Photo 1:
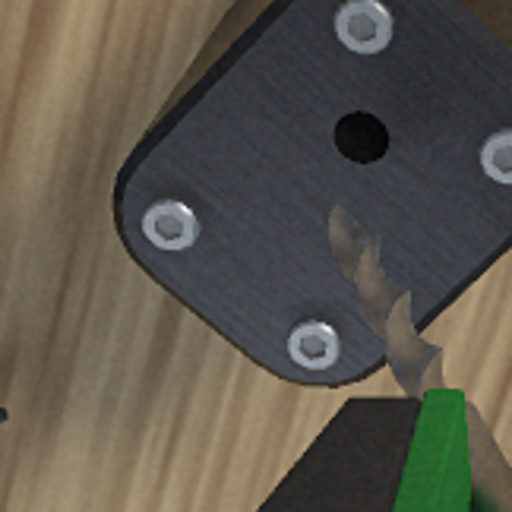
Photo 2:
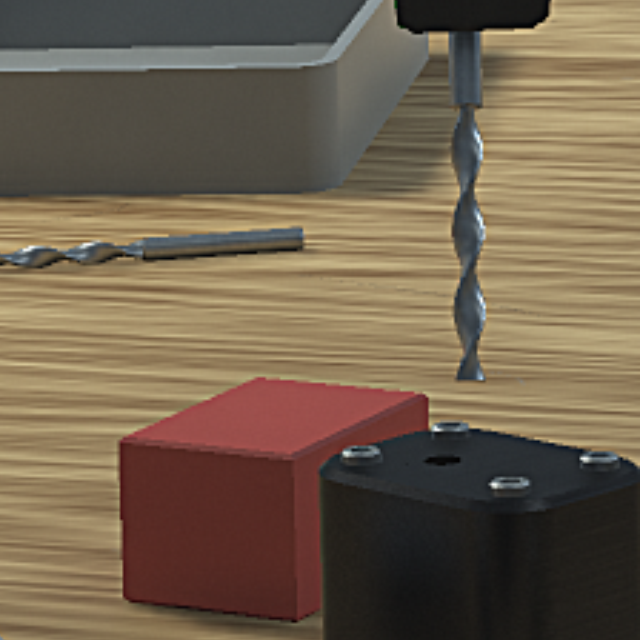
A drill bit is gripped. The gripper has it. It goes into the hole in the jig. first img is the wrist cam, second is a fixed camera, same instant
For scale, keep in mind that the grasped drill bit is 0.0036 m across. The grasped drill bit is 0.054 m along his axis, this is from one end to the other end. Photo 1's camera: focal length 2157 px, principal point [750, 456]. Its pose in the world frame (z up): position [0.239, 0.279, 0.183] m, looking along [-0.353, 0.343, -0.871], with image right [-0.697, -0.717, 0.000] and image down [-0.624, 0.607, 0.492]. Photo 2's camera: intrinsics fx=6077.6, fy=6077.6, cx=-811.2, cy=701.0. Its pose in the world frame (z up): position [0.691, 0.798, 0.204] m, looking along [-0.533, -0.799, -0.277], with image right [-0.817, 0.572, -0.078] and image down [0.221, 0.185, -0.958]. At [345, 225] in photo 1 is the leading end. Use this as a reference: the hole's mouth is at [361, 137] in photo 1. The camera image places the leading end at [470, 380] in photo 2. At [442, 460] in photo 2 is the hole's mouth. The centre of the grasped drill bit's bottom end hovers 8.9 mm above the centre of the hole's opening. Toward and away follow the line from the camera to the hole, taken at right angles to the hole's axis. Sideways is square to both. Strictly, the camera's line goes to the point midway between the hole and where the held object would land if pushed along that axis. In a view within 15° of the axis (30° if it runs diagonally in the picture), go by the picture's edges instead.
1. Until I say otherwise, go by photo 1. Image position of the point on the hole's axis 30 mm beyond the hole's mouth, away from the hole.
[284, 315]
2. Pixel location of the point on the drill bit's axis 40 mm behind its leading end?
[494, 504]
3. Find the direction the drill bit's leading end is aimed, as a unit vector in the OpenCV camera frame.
[-0.36, -0.47, 0.81]
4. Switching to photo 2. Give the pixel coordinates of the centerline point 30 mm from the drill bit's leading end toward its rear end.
[466, 108]
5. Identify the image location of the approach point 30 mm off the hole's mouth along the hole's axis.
[437, 192]
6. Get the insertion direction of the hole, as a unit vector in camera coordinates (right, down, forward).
[0.08, 0.96, 0.28]
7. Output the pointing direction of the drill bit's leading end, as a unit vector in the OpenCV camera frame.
[0.00, 1.00, -0.08]
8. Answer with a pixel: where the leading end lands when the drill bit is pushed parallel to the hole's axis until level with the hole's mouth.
[472, 459]
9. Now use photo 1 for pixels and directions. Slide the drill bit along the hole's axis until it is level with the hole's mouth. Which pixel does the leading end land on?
[365, 178]
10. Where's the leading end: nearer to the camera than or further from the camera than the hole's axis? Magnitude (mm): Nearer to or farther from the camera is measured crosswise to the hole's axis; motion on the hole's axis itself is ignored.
Further, 2.9 mm
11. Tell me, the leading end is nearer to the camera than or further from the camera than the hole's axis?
Further
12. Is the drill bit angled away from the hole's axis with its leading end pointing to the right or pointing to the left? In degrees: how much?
Left, 19°
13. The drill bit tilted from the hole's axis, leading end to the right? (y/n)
No
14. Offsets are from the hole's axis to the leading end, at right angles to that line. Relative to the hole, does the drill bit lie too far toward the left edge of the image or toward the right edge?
It lies too far toward the right edge.
